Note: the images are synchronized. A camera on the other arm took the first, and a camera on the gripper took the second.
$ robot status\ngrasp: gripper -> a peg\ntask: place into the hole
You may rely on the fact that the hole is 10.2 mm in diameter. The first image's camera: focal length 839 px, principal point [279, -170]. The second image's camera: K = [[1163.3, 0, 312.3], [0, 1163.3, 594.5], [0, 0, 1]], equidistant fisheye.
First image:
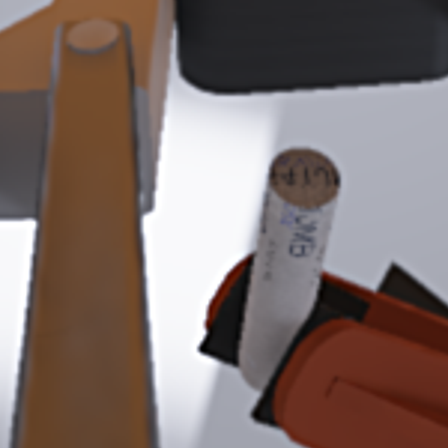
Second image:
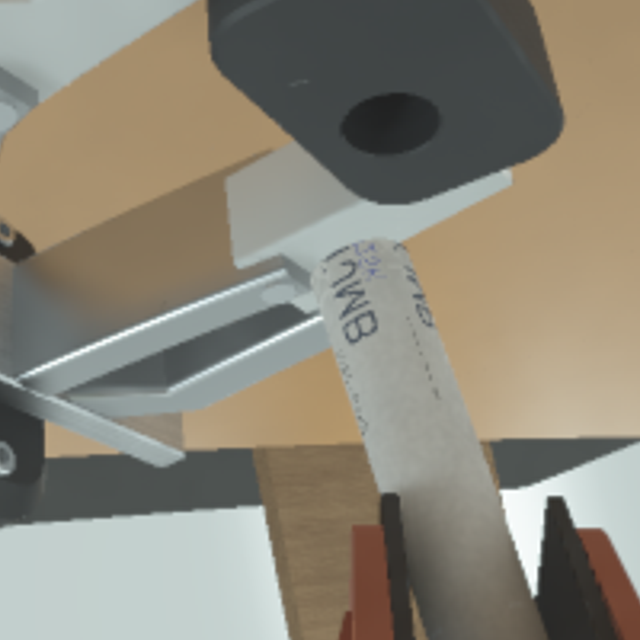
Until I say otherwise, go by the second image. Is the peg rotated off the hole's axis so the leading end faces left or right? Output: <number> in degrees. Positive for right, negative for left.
-11

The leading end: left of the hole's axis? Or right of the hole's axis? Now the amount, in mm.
5.2 mm left

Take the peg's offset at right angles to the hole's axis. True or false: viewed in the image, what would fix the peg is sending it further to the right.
True

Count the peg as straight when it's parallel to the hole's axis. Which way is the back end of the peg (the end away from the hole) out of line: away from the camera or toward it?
Away from the camera

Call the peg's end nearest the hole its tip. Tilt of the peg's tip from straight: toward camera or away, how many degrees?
Toward, 2°
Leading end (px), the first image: [304, 176]
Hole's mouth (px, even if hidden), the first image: [287, 49]
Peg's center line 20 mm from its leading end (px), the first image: [286, 270]
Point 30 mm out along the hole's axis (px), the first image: [286, 227]
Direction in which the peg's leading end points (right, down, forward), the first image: [0.12, -0.88, -0.47]
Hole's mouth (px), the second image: [391, 127]
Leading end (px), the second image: [359, 269]
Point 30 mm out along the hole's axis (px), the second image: [430, 381]
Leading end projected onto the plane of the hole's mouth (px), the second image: [342, 135]
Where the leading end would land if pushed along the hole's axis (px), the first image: [305, 70]

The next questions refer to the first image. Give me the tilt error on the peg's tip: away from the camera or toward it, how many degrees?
Toward the camera, 8°

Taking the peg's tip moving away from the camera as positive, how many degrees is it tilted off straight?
-8°

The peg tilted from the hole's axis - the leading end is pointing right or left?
Right

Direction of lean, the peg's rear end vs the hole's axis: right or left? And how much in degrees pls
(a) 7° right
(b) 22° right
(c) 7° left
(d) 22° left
c

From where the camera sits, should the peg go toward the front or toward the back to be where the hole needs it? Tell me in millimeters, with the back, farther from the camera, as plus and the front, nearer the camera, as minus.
+4.6 mm

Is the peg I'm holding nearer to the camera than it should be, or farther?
It's nearer than it should be.

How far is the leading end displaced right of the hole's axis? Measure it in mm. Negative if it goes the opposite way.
2.4

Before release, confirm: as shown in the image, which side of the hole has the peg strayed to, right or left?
Right
